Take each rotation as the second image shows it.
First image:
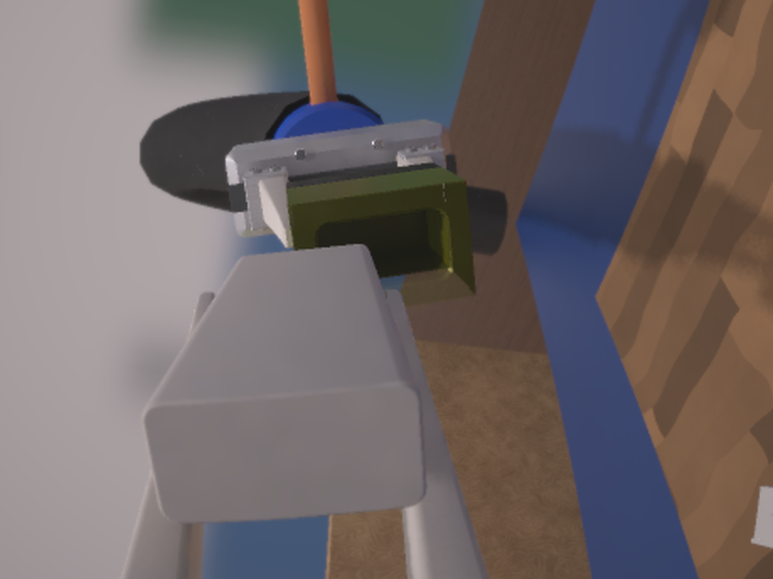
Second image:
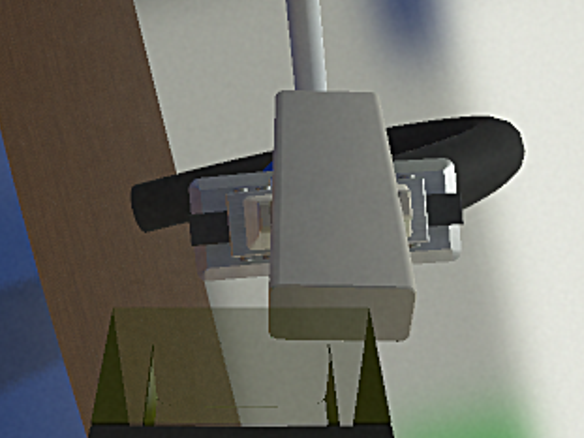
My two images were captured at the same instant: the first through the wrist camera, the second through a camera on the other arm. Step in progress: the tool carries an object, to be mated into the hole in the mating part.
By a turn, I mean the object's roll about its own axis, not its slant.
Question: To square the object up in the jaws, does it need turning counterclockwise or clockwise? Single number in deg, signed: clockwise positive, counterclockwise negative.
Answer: -6

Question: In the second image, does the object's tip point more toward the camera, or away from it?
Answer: toward
